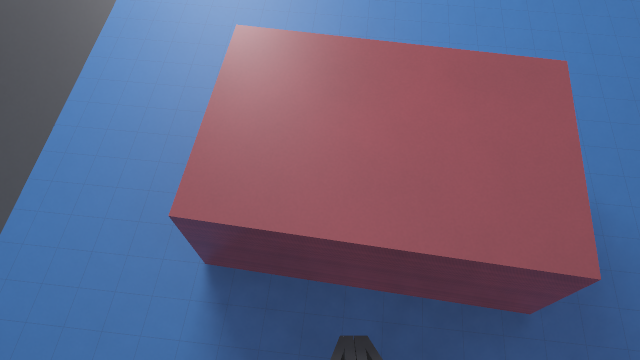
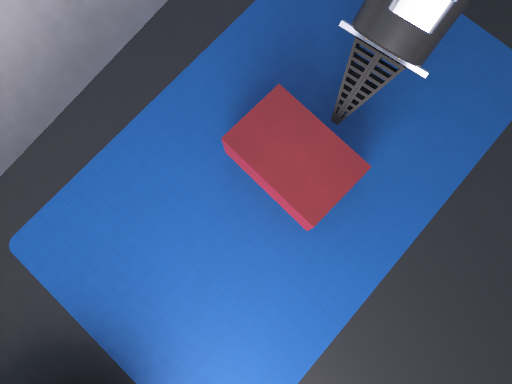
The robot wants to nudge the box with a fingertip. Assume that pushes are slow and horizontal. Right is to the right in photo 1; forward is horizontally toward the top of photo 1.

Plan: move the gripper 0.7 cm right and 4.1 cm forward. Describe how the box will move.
It slides along with almost no turn.

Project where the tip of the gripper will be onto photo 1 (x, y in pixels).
[367, 237]

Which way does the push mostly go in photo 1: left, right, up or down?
up

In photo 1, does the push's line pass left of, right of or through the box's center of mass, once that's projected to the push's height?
Through it
